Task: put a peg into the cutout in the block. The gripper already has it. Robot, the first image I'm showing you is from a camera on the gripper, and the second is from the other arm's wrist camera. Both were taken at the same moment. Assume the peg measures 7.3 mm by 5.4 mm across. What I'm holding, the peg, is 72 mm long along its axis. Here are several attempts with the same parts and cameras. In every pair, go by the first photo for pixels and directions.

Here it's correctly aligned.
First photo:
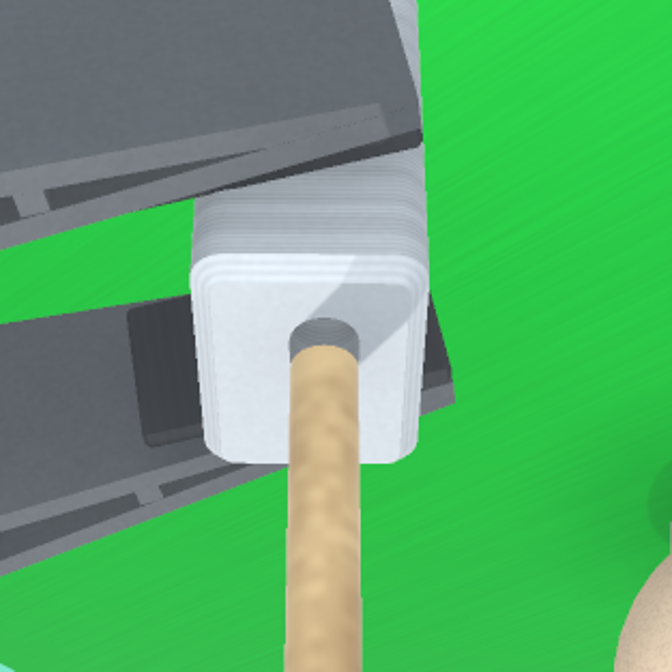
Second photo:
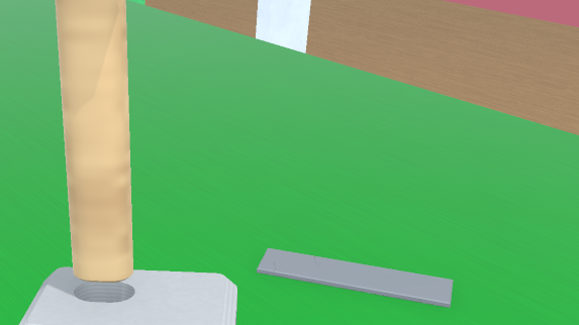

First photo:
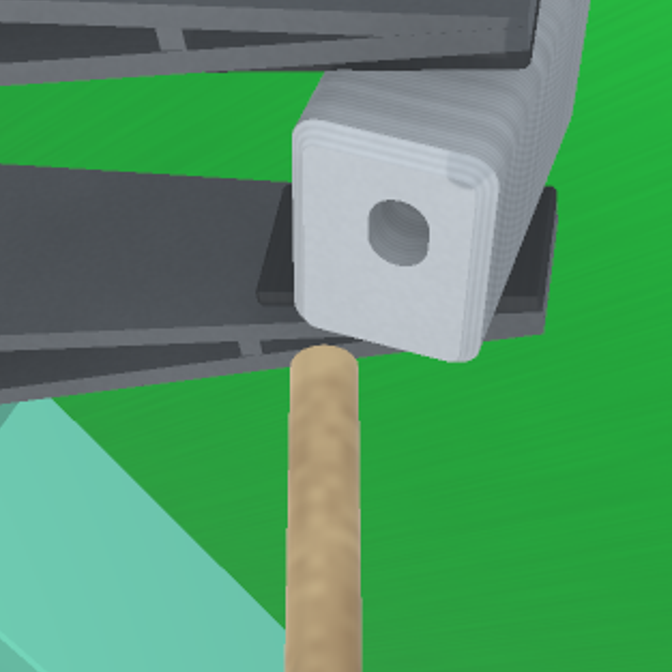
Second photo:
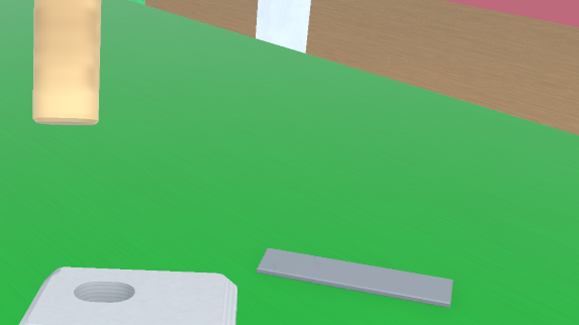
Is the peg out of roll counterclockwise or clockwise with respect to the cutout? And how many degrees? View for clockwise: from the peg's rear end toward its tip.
0.0 degrees

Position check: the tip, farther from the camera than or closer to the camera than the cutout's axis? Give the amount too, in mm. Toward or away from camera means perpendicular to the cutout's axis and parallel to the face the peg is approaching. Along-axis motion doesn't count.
Closer, 3 mm
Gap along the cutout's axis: 21 mm

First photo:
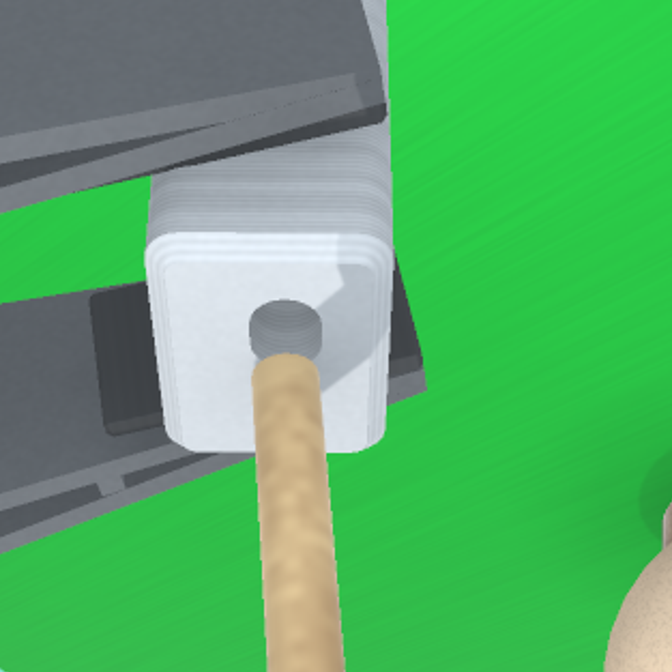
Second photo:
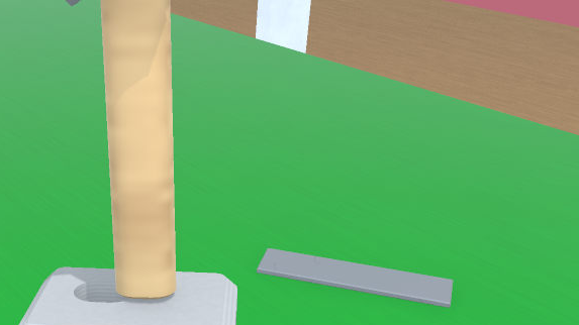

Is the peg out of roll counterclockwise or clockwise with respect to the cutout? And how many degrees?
0.0 degrees

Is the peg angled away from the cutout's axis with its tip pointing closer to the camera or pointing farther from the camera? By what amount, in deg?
Farther, 1.6 degrees

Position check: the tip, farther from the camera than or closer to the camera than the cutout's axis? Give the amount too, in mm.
Farther, 5 mm
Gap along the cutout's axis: 0 mm

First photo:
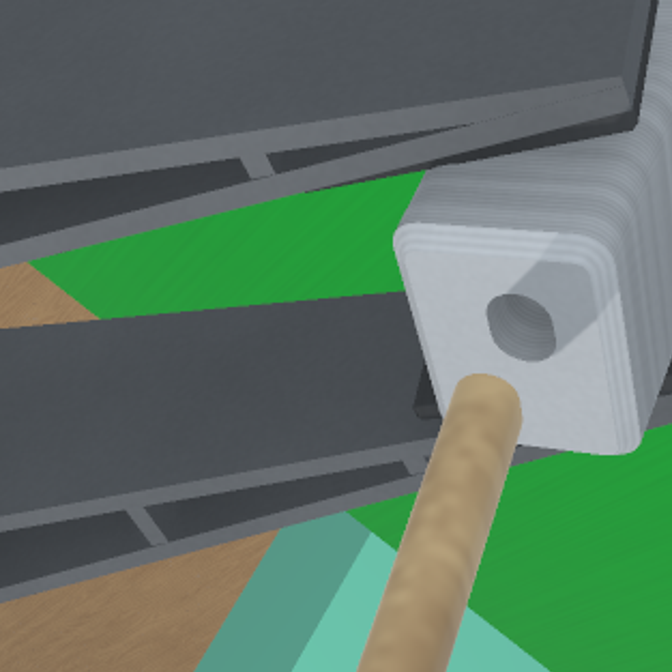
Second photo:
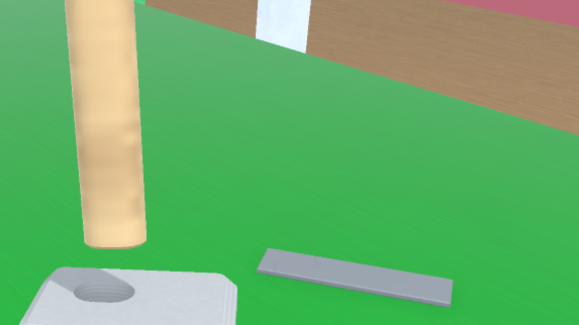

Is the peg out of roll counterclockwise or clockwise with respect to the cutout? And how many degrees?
Clockwise, 2.7 degrees

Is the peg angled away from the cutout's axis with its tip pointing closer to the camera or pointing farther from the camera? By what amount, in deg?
Farther, 5.0 degrees

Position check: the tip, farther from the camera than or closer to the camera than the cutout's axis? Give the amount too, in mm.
Farther, 2 mm
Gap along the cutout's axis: 7 mm
